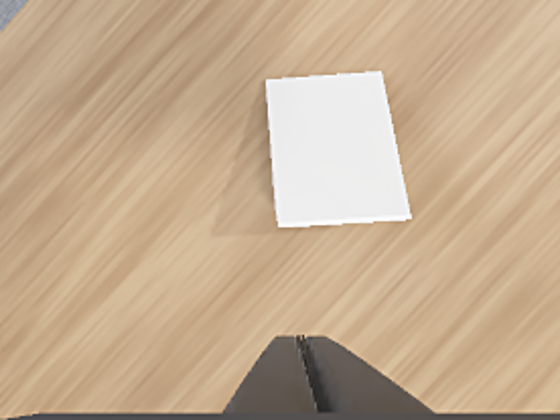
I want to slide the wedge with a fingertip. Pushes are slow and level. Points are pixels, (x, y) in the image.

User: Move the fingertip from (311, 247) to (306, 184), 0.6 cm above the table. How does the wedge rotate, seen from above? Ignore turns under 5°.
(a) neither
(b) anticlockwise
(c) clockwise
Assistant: c
